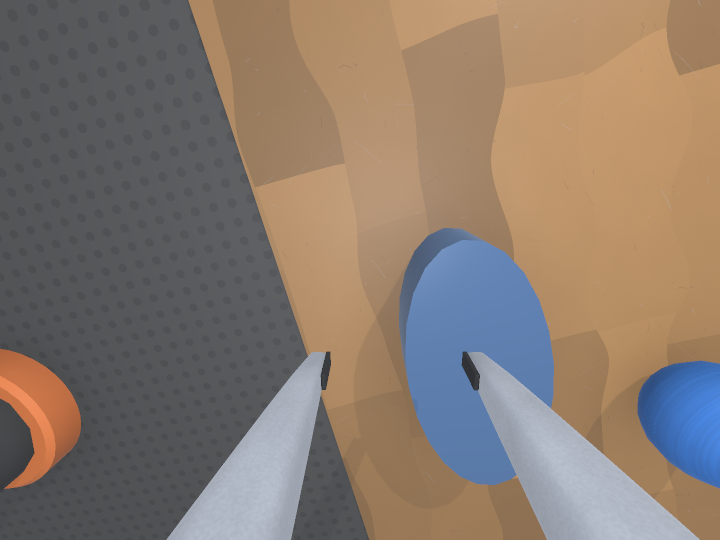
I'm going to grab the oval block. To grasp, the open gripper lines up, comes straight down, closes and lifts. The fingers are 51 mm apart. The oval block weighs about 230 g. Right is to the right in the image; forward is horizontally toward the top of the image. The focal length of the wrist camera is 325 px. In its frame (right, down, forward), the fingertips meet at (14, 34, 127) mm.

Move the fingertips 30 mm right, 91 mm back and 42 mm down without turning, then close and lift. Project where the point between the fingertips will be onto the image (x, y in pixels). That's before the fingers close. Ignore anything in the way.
(437, 458)

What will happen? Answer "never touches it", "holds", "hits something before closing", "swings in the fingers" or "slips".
hits something before closing

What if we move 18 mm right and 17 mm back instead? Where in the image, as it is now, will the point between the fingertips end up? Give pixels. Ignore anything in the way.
(439, 396)

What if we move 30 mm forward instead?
(398, 285)
